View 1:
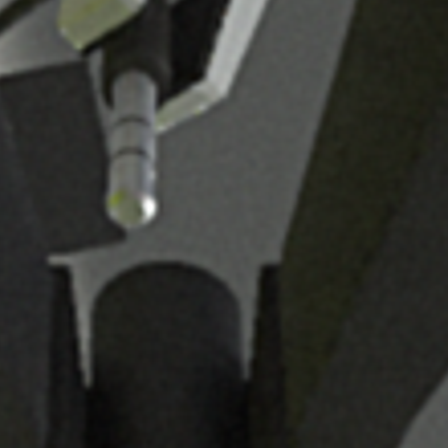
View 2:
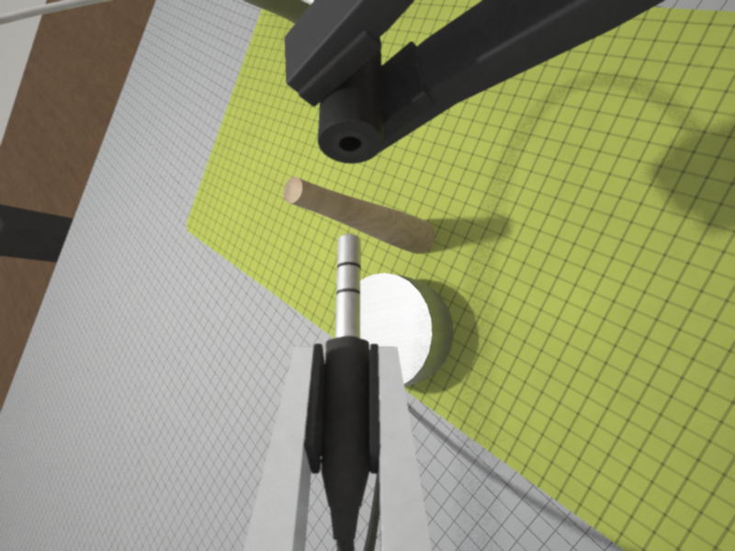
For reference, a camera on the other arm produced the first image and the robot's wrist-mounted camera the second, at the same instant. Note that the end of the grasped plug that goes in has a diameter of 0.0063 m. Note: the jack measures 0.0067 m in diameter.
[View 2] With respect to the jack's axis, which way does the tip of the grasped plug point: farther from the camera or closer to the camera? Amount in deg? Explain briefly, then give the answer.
If it were straight, the grasped plug would be seen about 62° from end-on
It's seen about 61° from end-on
Its rear end leans 62 - 61 = 1° closer to the camera, so its tip points farther from the camera
Answer: 1° farther
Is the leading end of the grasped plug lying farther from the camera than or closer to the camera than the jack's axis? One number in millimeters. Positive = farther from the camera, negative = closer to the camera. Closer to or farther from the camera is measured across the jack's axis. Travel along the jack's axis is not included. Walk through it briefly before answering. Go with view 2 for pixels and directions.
View 2: tip at (349,237), jack at (350,144)
View 1: tip at (130,211), jack at (166,320)
Let g be the gap along the axis, d the offset away from view 2's camera, and s the offset to the right in view 2
s ≈ 0.2 mm
In view 2 it looks 24.8 mm out along the axis: 0.77 g + 0.64 d = 24.8
In view 1 it looks 14.8 mm out along the axis: 0.67 g - 0.51 d + 0.54 s = 14.8
Solving: g = 26.8 mm, d = 6.5 mm
Answer: +6.5
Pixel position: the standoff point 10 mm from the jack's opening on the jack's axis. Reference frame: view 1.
(165,266)
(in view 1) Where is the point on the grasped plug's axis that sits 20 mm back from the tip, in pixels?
(133,126)
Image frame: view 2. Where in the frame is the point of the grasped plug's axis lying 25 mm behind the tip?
(348,323)
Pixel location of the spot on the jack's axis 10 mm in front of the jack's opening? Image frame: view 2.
(349,172)
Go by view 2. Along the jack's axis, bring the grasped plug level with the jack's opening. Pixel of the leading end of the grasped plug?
(350,158)
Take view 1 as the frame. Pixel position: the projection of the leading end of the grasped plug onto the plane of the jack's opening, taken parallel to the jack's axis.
(128,346)
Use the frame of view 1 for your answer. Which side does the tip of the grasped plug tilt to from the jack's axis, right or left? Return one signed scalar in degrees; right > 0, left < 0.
-1
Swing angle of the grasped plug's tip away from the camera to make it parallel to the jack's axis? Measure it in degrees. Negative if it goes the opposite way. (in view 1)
-1
